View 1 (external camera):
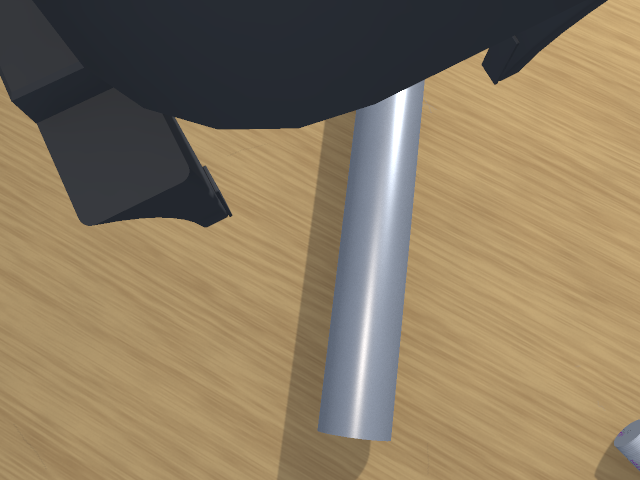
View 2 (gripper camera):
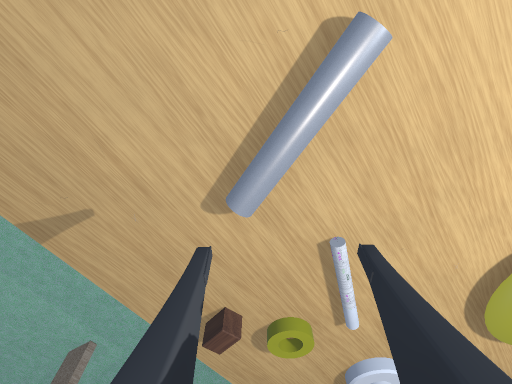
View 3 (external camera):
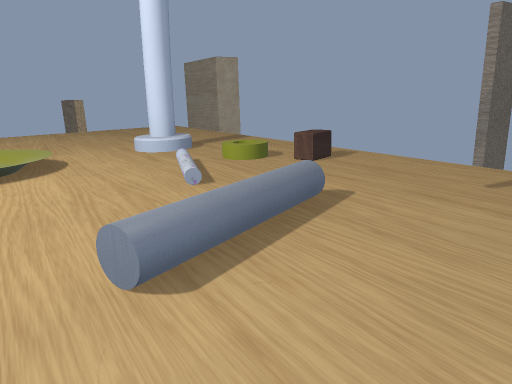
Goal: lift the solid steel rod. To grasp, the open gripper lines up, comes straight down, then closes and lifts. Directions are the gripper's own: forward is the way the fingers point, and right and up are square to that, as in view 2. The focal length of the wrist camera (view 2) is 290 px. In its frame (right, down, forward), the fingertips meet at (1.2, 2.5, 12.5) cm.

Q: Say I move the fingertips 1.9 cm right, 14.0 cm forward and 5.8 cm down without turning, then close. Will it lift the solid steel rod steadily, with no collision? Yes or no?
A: No
